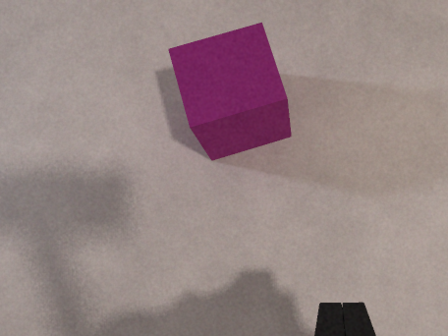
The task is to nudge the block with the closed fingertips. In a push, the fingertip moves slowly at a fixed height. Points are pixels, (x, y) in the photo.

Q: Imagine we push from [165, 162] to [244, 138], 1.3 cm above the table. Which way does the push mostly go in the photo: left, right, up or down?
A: right

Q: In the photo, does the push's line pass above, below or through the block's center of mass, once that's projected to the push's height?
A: Below it

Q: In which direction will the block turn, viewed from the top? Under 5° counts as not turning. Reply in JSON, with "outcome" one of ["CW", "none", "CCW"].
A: {"outcome": "CCW"}
